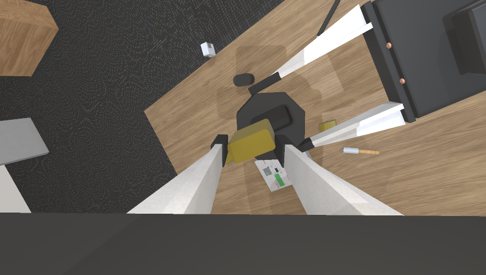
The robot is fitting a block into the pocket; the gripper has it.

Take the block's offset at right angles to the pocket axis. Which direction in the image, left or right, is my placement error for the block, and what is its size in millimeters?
Left, 19.3 mm
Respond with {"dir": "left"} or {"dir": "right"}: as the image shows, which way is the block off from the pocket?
{"dir": "left"}
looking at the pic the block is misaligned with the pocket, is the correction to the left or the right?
to the right
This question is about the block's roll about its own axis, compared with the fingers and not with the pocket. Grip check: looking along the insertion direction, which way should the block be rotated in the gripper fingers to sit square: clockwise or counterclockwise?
Clockwise
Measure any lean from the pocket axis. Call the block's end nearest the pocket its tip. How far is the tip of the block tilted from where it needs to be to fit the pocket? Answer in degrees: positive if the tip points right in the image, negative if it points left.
+7°
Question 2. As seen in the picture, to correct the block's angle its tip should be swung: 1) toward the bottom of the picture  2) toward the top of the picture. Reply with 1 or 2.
1
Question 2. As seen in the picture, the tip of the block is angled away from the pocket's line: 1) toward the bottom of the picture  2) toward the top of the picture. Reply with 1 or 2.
2
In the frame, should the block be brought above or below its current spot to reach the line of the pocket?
Above
